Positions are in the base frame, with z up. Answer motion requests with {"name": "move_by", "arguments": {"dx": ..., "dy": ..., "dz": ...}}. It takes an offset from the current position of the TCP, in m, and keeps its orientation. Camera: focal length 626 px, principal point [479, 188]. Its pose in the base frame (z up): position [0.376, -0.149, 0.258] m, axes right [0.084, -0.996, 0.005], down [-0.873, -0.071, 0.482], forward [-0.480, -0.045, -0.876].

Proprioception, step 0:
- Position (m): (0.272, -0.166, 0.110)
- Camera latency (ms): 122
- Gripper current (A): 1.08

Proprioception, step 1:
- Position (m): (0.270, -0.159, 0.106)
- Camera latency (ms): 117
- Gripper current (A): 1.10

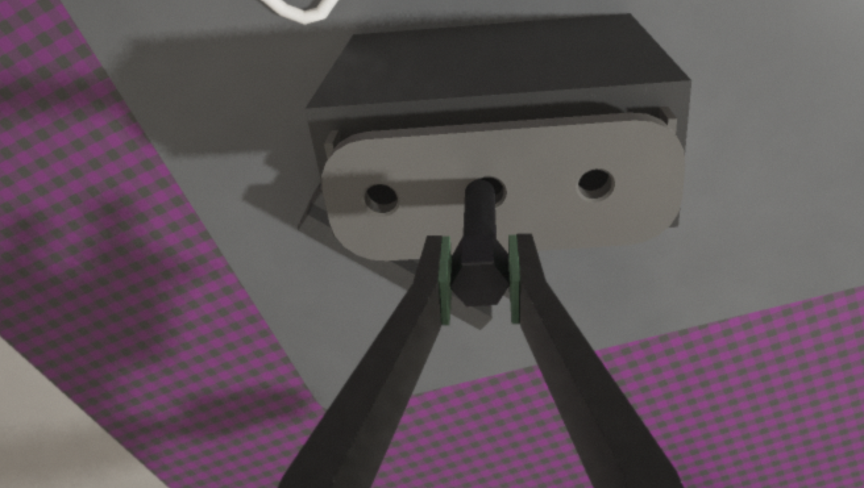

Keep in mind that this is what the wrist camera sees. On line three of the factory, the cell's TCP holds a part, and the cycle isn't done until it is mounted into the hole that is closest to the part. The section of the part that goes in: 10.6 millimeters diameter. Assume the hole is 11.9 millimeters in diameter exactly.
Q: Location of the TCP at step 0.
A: (0.272, -0.166, 0.110)
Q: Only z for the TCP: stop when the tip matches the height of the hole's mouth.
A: {"name": "move_by", "arguments": {"dx": 0.000, "dy": 0.000, "dz": -0.002}}
